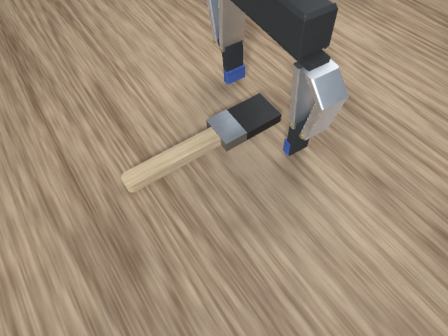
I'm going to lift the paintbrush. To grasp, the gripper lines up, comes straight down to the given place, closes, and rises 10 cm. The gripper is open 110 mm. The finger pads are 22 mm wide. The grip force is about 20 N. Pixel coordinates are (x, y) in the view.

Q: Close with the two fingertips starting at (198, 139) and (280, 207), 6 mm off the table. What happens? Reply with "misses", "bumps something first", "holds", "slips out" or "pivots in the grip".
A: bumps something first
